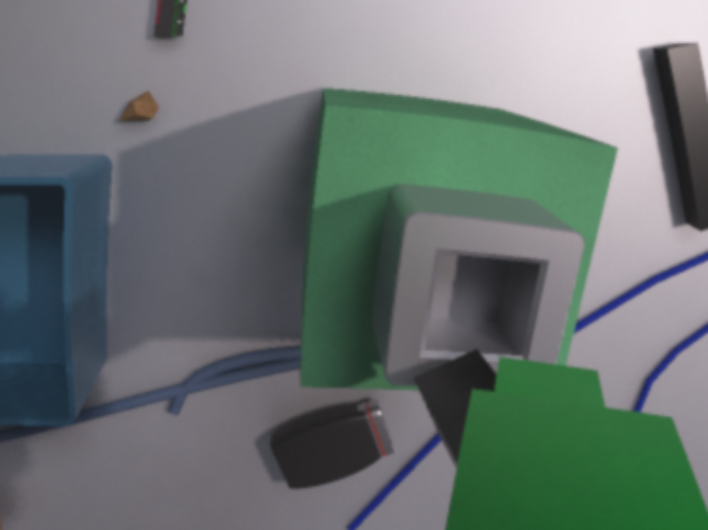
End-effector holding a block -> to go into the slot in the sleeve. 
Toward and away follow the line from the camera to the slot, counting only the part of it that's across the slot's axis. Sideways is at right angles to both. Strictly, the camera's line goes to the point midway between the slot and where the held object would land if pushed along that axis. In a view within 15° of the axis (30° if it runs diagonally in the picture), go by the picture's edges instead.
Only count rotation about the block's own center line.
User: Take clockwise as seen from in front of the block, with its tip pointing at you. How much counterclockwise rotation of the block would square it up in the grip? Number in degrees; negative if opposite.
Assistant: 26
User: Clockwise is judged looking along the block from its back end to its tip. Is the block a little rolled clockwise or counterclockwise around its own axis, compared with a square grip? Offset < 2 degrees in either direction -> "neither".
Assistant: counterclockwise
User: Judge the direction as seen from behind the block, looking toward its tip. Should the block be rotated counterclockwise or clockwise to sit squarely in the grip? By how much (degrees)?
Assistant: 26 degrees clockwise
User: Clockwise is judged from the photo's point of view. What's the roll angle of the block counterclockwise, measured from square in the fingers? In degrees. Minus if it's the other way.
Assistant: 26
